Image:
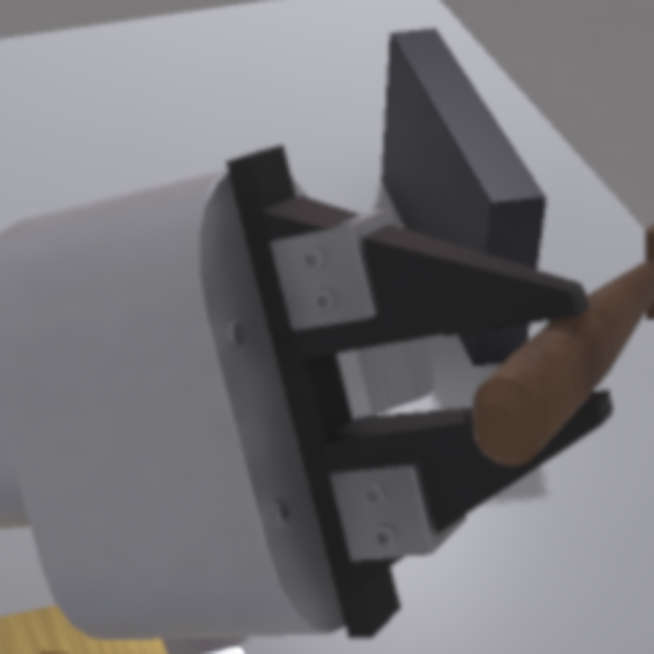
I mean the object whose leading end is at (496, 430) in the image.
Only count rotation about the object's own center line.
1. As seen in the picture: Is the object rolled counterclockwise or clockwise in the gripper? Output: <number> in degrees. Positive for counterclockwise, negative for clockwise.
-14
